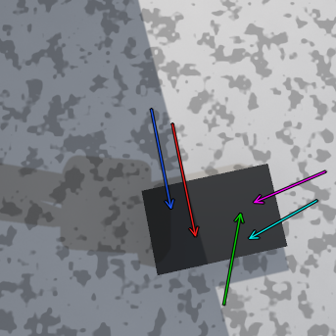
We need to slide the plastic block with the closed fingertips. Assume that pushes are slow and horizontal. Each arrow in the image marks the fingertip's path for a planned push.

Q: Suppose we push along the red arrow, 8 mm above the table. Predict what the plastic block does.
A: It slides, and turns counterclockwise by about 35° (seen from above).

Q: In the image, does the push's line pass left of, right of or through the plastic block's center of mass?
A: Left of it

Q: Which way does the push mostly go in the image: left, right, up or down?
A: down

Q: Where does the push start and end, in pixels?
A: From (172, 124) to (195, 235)
